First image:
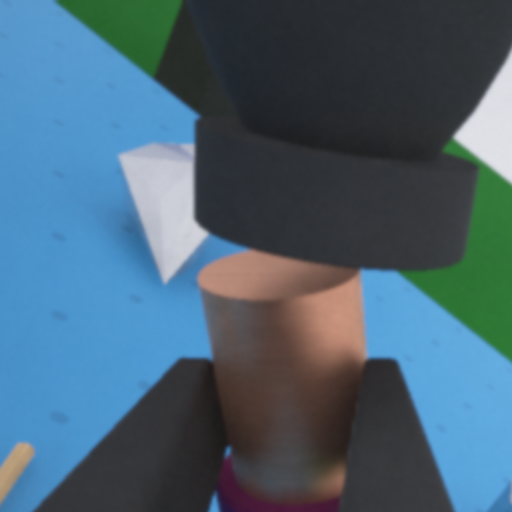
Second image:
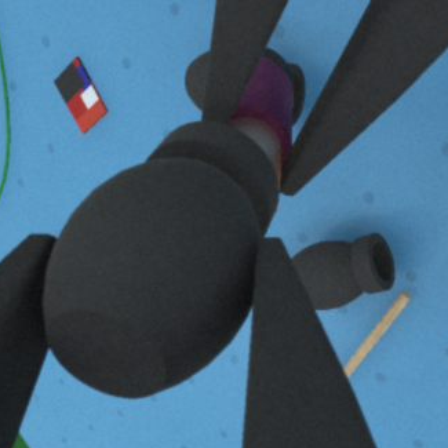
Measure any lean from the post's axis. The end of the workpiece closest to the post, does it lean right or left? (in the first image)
It leans left.
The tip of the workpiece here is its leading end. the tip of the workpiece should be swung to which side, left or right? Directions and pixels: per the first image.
right
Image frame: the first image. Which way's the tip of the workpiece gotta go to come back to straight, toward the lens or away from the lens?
Away
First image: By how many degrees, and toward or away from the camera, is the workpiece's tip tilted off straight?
4.4 degrees, toward the camera.
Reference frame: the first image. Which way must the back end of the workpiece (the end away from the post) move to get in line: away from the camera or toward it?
Toward it
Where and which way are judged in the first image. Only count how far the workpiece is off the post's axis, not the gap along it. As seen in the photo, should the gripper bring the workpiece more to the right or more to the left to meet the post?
It should bring it more to the left.
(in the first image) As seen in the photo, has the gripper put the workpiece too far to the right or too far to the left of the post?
It has put it too far to the right.
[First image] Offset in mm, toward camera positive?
4.5 mm
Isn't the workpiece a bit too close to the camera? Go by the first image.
Yes
